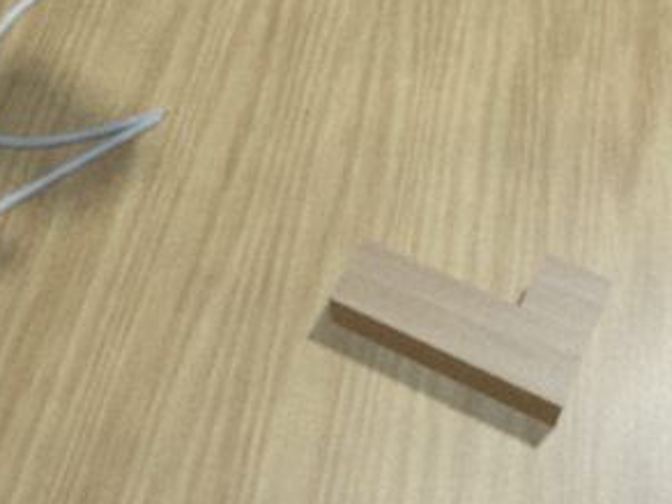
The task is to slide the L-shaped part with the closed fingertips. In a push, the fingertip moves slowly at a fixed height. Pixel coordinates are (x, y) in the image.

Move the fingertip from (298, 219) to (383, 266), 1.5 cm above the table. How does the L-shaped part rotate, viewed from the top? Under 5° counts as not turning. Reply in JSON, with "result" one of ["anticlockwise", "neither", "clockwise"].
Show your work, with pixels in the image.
In the image, it goes mostly right.
The center of mass is at (480, 324). Projected to the push's height, it's at (481, 318).
The push's line passes through the center of mass.
Pushing right, through the center of mass, slides it with almost no turn.
Answer: {"result": "neither"}
